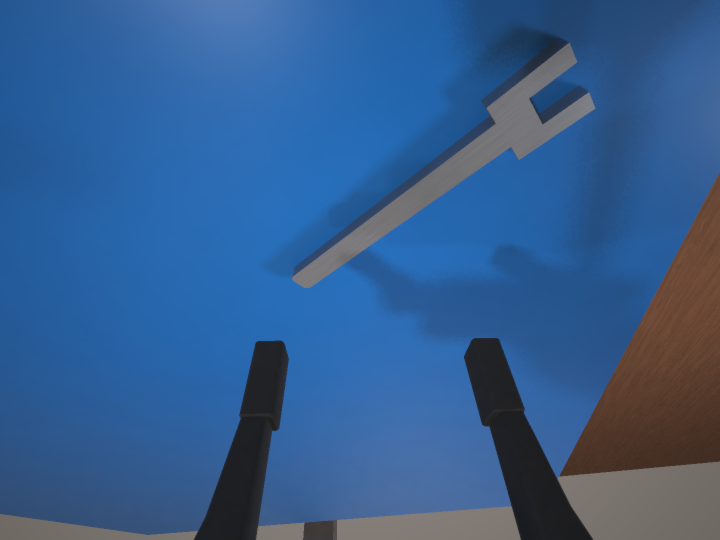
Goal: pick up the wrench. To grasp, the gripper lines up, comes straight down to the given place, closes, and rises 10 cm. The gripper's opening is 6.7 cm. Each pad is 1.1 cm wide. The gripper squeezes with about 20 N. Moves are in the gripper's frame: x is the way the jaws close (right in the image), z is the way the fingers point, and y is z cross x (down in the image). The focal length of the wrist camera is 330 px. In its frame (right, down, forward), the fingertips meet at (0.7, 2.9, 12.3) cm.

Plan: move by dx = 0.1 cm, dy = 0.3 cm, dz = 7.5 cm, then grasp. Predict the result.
It's held firmly, and lifts cleanly.

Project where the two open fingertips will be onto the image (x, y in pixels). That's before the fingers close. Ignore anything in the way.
(307, 229) and (432, 228)
